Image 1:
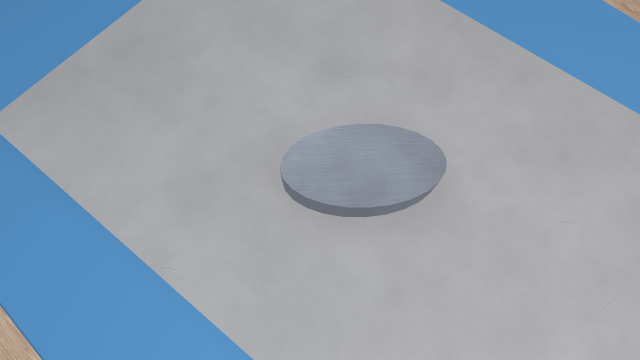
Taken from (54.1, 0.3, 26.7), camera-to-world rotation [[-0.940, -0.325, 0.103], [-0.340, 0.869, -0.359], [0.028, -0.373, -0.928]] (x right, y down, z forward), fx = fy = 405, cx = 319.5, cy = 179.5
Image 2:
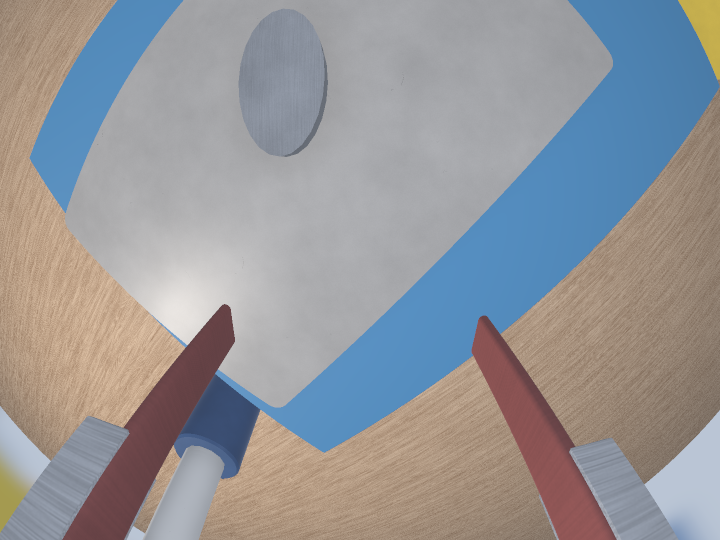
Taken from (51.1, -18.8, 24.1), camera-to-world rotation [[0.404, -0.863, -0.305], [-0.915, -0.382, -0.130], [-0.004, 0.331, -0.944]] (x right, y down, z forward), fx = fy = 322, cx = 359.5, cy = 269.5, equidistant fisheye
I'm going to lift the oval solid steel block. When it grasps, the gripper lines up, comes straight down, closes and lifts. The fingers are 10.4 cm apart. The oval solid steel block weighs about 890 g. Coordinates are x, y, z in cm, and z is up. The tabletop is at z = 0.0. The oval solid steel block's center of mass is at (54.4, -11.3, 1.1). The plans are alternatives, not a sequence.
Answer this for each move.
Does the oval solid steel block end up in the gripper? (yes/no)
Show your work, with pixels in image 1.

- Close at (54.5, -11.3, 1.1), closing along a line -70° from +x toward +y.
Open fingertips: (364, 243) and (359, 104)
Their height above the table: 1.1 cm
Way in: clear.
The fingers overlap it by 1.1 cm from their tips.
Width at the pads: 6.0 cm
Once gripped, the pads press on it head-on.
Weight: about 890 g
Center of mass: (362, 170), 0.0 cm horizontally from the middle of where it's gripped
The pads can hold that.
Answer: yes

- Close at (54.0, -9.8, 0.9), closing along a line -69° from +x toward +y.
Open fingertips: (356, 124) and (366, 268)
Their height above the table: 0.9 cm
Way in: clear.
The fingers overlap it by 1.2 cm from their tips.
Width at the pads: 6.1 cm
Once gripped, the pads press on it head-on.
Weight: about 890 g
Center of mass: (362, 170), 0.1 cm horizontally from the middle of where it's gripped
The pads can hold that.
Answer: yes

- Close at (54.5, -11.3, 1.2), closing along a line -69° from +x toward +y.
Open fingertips: (356, 104) and (365, 243)
Their height above the table: 1.2 cm
Way in: clear.
The fingers overlap it by 0.9 cm from their tips.
Width at the pads: 6.0 cm
Once gripped, the pads press on it head-on.
Weight: about 890 g
Center of mass: (362, 170), 0.1 cm horizontally from the middle of where it's gripped
The pads can hold that.
Answer: yes

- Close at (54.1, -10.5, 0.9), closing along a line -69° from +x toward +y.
Open fingertips: (357, 117) and (367, 259)
Their height above the table: 0.9 cm
Way in: clear.
The fingers overlap it by 1.3 cm from their tips.
Width at the pads: 6.0 cm
Once gripped, the pads press on it head-on.
Weight: about 890 g
Center of mass: (362, 170), 0.0 cm horizontally from the middle of where it's gripped
The pads can hold that.
Answer: yes
